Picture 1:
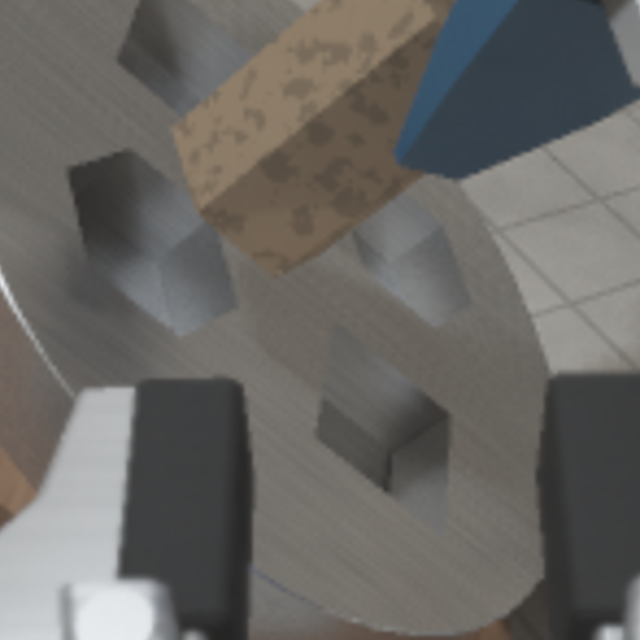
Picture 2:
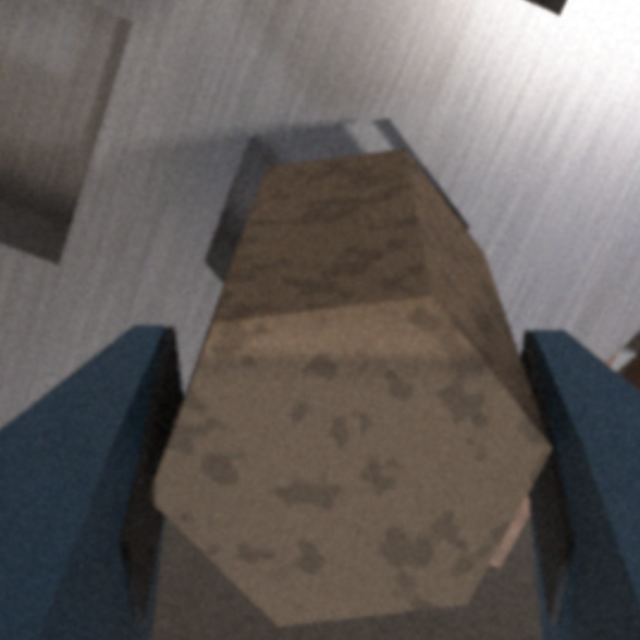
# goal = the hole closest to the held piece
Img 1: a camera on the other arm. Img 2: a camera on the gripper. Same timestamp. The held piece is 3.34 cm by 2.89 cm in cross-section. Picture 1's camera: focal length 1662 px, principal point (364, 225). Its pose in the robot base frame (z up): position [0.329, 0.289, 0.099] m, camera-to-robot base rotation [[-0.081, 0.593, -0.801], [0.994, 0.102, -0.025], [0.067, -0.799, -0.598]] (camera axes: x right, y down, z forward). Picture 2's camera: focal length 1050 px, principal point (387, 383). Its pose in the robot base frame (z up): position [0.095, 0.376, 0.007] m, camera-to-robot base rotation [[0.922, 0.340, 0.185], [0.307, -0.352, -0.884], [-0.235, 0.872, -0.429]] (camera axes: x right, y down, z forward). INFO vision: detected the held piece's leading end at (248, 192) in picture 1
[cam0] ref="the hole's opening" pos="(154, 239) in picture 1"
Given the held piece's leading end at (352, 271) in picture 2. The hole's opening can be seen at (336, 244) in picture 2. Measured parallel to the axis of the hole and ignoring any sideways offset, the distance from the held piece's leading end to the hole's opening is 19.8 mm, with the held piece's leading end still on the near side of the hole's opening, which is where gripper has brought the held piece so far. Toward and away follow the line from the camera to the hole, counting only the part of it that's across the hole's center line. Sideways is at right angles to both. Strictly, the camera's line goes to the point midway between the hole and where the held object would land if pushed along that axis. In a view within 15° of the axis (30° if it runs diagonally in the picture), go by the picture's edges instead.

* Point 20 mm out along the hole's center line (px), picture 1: (234, 174)
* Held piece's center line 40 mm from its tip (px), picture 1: (425, 49)
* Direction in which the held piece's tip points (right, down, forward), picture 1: [-0.71, 0.54, 0.46]
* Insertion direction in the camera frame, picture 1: [-0.71, 0.53, 0.47]
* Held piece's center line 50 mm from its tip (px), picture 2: (349, 468)
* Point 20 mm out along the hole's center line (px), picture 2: (333, 292)
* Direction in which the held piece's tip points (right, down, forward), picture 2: [-0.02, -0.42, 0.91]
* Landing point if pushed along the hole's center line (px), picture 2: (353, 225)
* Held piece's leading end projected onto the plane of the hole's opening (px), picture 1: (168, 256)
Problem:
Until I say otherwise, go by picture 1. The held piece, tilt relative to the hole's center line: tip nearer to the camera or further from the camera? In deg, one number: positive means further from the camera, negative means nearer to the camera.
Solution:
-0.2
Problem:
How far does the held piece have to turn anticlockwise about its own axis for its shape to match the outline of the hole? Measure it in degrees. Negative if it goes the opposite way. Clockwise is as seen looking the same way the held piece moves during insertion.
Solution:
0.0
